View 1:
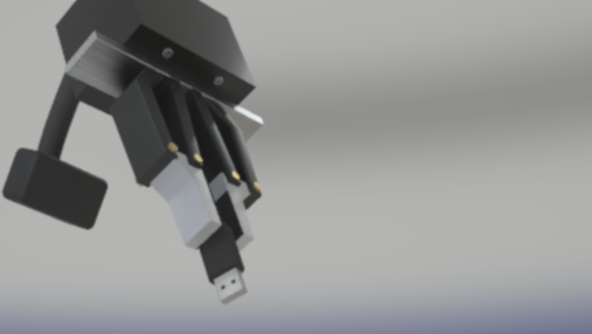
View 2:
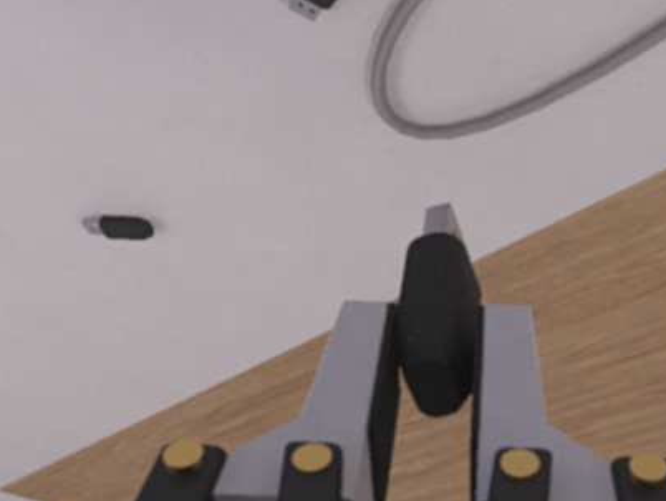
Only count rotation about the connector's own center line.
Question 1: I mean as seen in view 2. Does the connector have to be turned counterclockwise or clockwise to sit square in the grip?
clockwise
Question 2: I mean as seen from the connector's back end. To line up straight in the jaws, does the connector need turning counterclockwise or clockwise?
clockwise
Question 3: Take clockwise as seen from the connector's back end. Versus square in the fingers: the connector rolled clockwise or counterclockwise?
counterclockwise
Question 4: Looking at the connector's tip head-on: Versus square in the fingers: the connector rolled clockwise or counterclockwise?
clockwise
